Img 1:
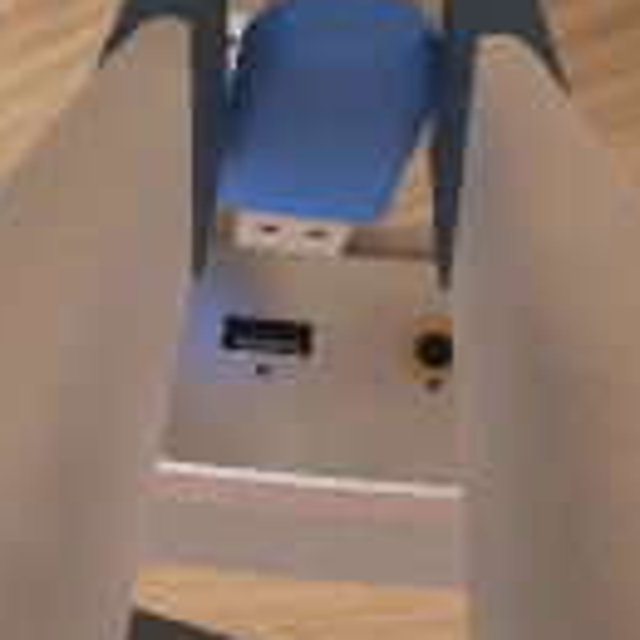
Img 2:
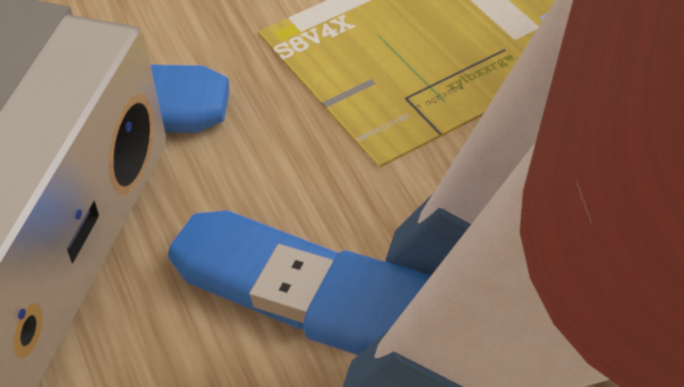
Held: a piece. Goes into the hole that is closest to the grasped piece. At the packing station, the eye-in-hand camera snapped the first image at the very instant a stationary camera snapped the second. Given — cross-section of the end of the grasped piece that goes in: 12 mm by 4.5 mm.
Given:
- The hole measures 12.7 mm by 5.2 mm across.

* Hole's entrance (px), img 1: (267, 335)
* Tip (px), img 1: (288, 233)
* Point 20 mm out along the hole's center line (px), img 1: (266, 273)
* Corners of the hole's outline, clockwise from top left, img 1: (225, 314), (314, 323), (310, 356), (220, 348)
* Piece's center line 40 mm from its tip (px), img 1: (347, 47)
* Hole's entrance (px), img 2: (83, 231)
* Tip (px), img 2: (265, 274)
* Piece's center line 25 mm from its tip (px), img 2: (390, 313)
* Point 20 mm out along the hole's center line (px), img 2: (178, 253)
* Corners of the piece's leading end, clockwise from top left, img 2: (277, 242), (281, 257), (252, 307), (248, 293)
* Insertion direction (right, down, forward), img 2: [-0.96, -0.20, 0.21]
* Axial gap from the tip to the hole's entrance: 39.0 mm
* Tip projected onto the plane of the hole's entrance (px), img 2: (71, 230)
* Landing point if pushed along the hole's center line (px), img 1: (287, 365)
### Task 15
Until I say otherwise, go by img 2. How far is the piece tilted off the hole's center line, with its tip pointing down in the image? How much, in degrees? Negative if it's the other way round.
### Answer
-4
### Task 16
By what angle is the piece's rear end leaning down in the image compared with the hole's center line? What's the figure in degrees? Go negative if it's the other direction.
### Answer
4
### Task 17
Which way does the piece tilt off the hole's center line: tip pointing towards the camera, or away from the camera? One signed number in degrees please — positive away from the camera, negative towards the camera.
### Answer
7
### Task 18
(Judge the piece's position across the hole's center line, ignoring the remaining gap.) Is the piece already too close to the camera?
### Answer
Yes
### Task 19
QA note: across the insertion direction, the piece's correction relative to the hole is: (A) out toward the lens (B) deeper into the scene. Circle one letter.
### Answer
B
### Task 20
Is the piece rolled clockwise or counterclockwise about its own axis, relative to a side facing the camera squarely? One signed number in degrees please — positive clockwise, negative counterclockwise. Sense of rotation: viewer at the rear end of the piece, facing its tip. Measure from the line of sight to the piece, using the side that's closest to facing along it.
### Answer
30
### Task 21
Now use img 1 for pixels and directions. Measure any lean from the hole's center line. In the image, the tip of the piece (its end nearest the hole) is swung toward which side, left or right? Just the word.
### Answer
left
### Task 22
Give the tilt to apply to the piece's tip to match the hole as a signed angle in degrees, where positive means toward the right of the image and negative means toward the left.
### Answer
+7°
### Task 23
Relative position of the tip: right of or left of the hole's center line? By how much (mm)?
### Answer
Right, 2.7 mm
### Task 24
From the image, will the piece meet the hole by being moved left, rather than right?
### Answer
Yes
